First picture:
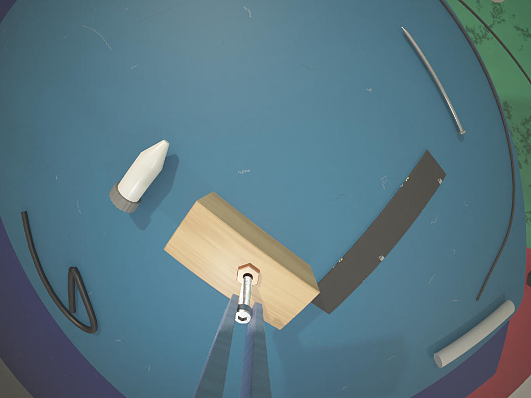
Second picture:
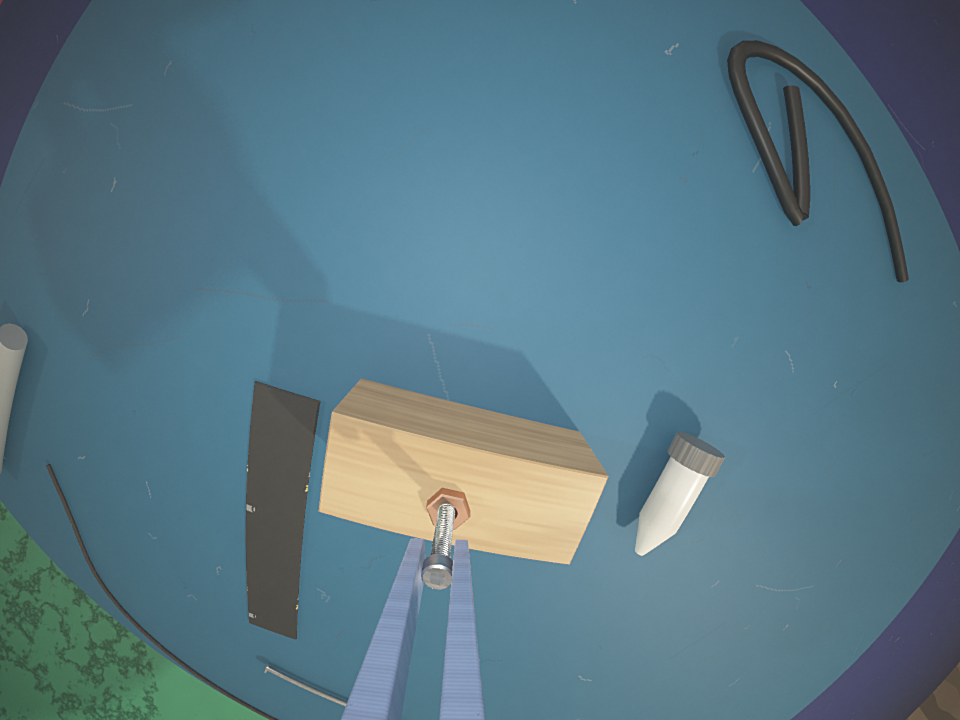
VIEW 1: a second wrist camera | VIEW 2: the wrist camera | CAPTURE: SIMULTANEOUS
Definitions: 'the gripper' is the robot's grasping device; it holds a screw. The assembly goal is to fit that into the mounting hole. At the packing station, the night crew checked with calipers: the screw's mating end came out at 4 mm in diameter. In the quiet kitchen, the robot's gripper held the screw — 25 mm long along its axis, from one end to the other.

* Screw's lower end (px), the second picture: (446, 510)
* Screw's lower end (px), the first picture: (247, 279)
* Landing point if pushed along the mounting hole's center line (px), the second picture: (446, 509)
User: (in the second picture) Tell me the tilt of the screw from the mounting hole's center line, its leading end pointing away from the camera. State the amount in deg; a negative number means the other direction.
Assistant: +1
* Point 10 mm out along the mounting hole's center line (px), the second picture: (446, 538)
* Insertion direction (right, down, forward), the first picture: [0.02, -0.16, 0.99]
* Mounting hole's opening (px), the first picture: (247, 277)
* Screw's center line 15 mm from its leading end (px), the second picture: (441, 547)
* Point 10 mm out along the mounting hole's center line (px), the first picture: (245, 289)
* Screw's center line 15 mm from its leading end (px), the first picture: (244, 300)
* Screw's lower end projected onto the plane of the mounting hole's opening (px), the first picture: (247, 279)
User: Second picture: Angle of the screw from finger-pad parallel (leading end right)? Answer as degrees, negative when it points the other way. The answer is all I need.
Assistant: 0
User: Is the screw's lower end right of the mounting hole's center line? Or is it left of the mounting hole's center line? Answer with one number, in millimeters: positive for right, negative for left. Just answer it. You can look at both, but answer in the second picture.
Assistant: -0.4
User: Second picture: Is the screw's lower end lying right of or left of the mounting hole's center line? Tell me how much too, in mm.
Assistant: 0.4 mm left
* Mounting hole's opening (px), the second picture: (448, 513)
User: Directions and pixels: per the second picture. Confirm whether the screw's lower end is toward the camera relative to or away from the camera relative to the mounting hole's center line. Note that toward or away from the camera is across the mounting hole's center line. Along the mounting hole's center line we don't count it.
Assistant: Toward
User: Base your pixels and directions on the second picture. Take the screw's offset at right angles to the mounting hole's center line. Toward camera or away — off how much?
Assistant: 1.0 mm toward the camera.
